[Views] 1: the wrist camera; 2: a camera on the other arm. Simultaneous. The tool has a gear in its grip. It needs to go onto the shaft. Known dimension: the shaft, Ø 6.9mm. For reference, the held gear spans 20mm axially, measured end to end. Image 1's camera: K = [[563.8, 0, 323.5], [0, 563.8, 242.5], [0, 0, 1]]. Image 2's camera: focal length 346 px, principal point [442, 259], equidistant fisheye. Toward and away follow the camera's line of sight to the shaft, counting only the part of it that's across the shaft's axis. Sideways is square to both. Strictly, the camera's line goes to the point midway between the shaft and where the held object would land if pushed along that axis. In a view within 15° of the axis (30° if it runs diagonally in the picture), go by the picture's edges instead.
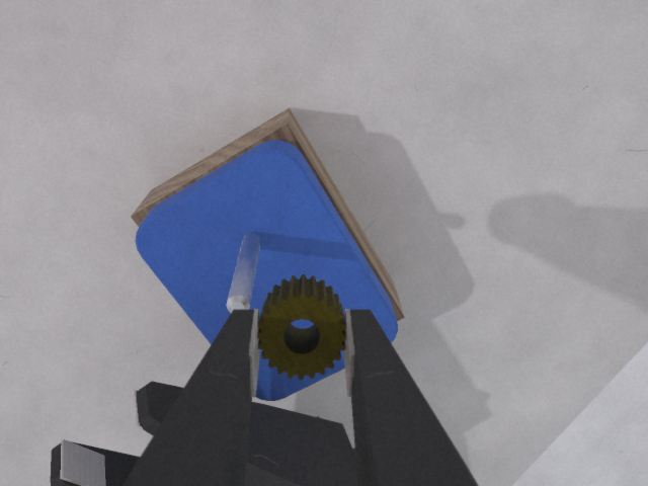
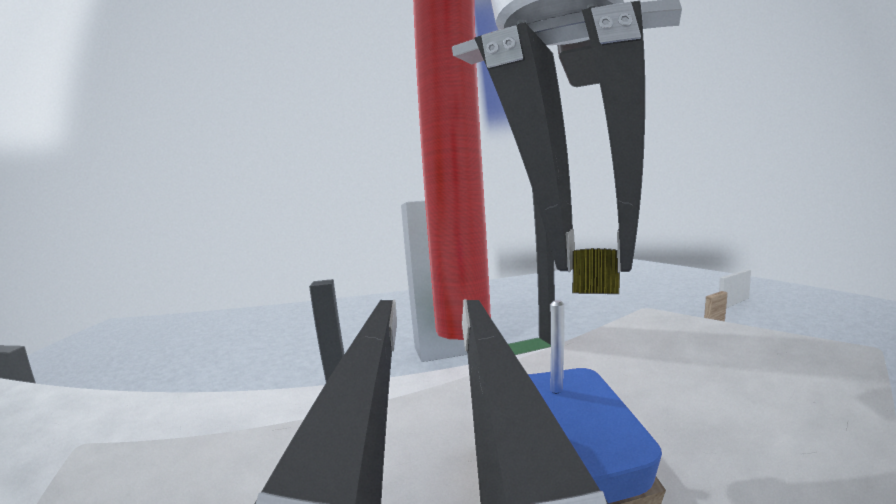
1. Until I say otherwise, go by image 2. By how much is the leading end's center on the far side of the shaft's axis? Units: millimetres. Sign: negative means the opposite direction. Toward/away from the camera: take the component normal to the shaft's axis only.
-3.3
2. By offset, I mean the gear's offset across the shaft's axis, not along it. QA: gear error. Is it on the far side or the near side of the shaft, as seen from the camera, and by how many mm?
Near side, 3.3 mm
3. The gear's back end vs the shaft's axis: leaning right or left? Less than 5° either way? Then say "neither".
neither
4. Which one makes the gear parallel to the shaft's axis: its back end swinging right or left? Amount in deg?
2° left
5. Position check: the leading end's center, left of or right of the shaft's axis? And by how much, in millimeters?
18.9 mm right
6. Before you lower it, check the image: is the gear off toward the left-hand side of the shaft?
No
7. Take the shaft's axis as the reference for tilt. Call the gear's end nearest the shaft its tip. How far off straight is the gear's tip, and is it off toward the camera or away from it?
14°, toward the camera
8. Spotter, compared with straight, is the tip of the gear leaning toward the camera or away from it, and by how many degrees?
Toward the camera, 14°
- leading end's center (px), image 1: [302, 313]
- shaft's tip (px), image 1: [237, 307]
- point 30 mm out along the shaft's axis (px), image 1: [224, 369]
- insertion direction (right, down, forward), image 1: [-0.03, -0.40, 0.91]
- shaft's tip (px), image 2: [557, 301]
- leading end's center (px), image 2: [595, 293]
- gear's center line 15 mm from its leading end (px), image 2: [596, 262]
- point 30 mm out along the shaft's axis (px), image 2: [555, 240]
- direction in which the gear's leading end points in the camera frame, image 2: [-0.05, 0.99, -0.09]
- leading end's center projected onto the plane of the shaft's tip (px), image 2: [595, 302]
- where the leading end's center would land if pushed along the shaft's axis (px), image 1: [302, 306]
